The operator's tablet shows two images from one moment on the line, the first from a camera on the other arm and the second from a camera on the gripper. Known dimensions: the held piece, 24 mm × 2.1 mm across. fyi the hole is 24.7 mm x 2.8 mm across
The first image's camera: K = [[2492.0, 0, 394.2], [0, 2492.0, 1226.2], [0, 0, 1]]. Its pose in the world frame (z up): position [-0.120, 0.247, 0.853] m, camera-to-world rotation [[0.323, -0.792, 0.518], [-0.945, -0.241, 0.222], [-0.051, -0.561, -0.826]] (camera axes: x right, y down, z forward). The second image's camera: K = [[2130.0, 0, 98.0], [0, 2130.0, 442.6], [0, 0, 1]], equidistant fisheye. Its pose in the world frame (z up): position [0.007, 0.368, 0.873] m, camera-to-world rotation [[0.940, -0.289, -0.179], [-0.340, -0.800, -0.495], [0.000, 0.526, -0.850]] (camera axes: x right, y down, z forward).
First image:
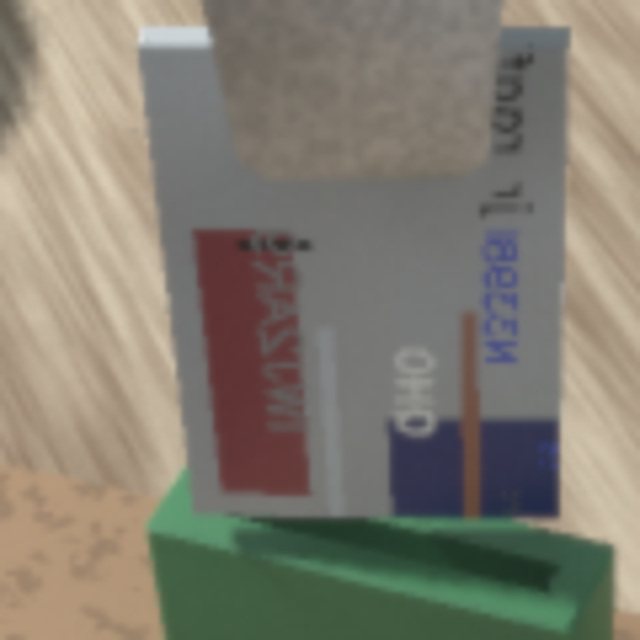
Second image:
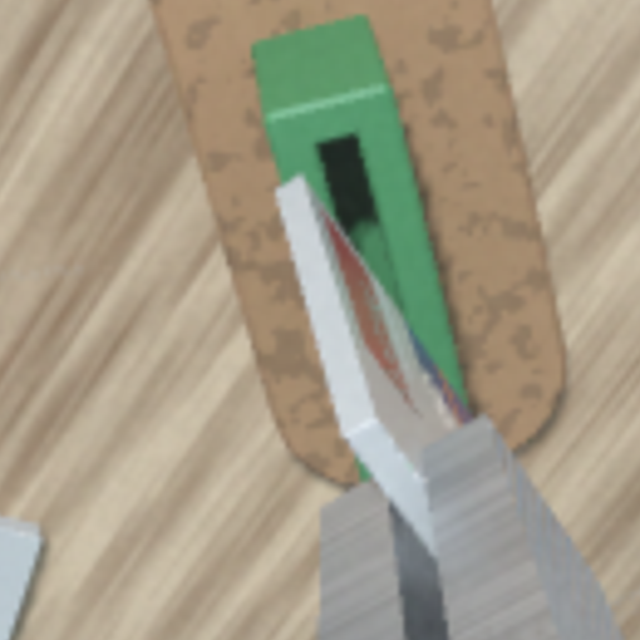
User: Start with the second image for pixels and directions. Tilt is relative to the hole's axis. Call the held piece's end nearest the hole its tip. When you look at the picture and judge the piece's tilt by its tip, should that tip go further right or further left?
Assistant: The tip should go further right.

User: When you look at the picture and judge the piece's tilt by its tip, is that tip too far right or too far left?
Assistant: The tip is too far left.

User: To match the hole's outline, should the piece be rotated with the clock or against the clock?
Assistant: with
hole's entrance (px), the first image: [377, 532]
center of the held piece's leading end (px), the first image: [376, 509]
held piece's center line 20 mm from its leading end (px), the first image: [362, 231]
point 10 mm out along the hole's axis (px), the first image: [368, 407]
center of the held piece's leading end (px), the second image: [381, 311]
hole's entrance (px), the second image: [377, 298]
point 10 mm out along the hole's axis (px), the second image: [395, 369]
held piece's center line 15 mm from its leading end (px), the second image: [418, 422]
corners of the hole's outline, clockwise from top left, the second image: [316, 146], [357, 135], [433, 438], [395, 448]
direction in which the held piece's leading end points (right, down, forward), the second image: [-0.04, -0.52, 0.86]
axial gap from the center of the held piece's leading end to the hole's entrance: 1.9 mm
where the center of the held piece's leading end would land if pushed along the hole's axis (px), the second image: [377, 298]
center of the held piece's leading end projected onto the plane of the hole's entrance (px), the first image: [377, 532]
